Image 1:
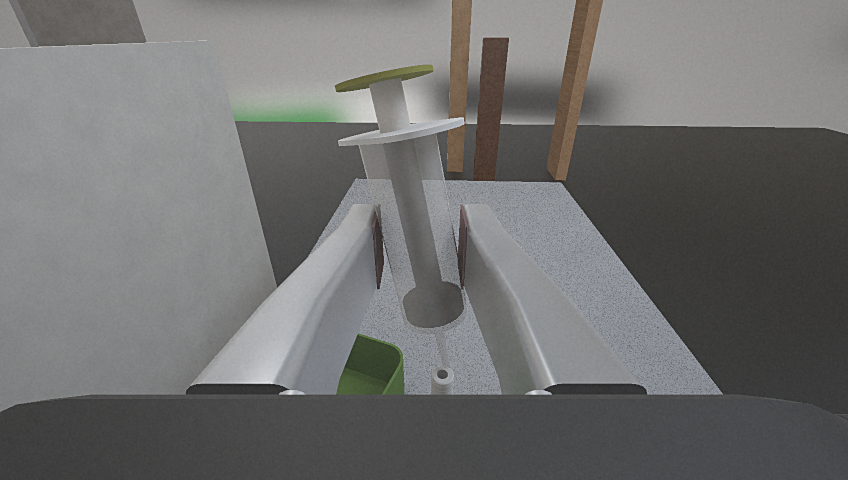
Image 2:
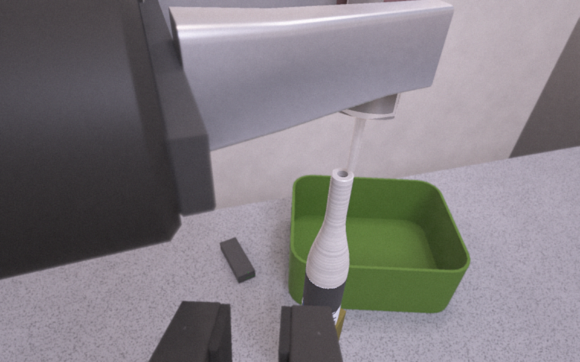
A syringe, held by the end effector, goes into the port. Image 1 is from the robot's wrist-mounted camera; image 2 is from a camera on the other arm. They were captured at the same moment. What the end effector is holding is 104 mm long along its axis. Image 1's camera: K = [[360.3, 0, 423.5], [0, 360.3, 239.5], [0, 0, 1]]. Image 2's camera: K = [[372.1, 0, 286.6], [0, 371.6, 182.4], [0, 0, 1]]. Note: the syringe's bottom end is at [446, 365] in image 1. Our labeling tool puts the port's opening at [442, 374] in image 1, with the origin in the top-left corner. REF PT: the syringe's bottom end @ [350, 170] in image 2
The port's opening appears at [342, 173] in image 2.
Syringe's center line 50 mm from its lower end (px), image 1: [421, 248]
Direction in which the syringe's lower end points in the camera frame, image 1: [0.20, 0.92, 0.35]
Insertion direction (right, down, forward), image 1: [0.00, 0.87, 0.50]
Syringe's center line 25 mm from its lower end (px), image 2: [363, 106]
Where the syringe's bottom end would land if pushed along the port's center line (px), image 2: [349, 175]
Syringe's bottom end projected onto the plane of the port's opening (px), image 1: [446, 370]

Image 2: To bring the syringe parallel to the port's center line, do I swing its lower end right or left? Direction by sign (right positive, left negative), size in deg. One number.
+1

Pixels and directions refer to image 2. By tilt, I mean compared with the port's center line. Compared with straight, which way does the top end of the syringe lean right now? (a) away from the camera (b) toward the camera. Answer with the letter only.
a

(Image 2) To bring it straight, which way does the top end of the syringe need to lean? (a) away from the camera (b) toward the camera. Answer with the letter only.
b

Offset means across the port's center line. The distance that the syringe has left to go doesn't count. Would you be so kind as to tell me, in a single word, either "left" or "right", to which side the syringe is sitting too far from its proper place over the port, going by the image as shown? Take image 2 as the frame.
right

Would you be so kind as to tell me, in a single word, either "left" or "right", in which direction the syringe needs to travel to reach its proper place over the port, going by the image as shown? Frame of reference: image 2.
left

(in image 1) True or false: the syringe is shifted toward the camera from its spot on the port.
False

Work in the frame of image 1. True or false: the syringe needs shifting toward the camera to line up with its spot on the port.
True
